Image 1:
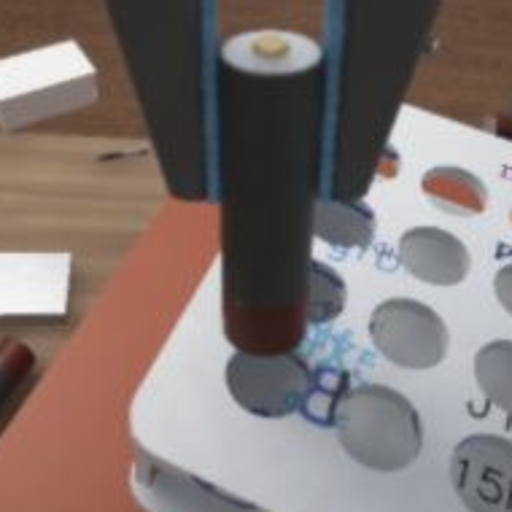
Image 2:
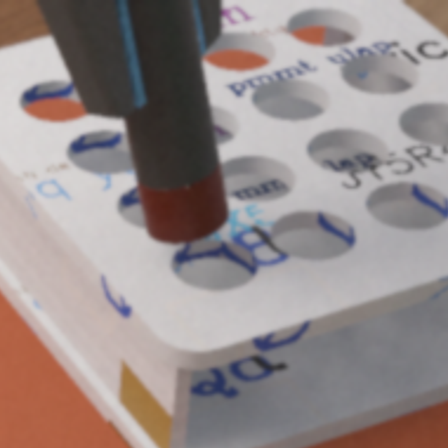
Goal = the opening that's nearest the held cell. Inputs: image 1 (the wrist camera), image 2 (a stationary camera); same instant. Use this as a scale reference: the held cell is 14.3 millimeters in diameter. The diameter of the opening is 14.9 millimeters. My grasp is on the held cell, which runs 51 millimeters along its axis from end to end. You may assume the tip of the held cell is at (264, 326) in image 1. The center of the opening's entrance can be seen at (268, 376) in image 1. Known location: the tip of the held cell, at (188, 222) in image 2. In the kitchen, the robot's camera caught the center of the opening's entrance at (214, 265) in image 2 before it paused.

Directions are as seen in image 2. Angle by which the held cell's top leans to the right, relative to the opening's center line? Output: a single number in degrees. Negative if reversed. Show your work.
Bottom at (188, 222)
30 mm back along its center line: (157, 62)
If it were straight, that would be at (202, 63)
The difference has a component of 46.1 px to the left
At about 6.31 px/mm, that's 46.1 / 6.31 = 7.3 mm
Its top leans asin(7.3 / 30) = 14° that way, so its bottom points to the right
Answer: -14

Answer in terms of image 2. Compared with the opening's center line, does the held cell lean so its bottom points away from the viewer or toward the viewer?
Toward
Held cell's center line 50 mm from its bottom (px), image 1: (271, 50)
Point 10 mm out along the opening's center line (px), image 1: (276, 345)
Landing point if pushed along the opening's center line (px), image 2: (184, 257)
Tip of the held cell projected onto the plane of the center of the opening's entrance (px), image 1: (259, 348)

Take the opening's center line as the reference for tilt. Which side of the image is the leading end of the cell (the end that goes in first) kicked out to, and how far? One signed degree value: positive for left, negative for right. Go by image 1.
-8°

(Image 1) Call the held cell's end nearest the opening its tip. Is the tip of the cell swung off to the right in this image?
Yes.

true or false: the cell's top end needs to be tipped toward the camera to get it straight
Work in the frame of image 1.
true

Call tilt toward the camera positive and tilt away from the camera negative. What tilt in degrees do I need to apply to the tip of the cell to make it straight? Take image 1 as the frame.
-12°
